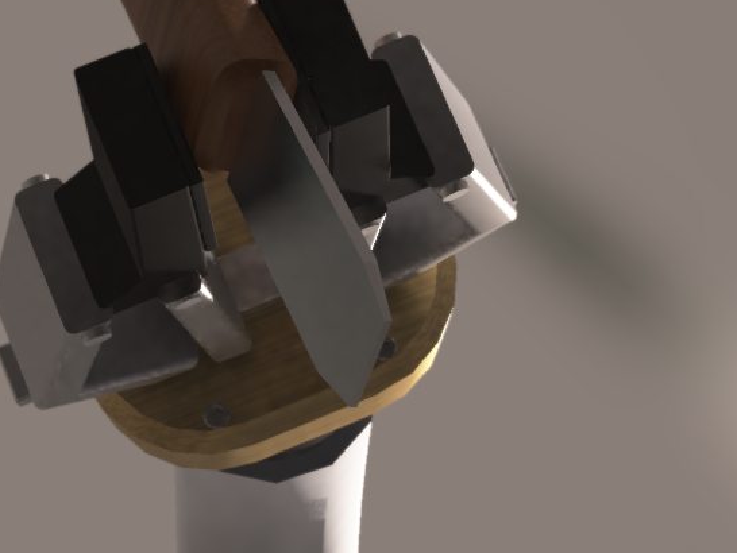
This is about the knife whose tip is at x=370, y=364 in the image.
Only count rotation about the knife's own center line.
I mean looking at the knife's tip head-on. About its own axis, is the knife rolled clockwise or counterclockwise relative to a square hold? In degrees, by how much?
30° clockwise
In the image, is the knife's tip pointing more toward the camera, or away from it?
toward
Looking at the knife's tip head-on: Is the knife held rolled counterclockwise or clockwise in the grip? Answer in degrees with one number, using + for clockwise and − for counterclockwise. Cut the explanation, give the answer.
30
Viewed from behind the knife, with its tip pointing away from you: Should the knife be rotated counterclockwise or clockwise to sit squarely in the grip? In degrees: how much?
30° clockwise
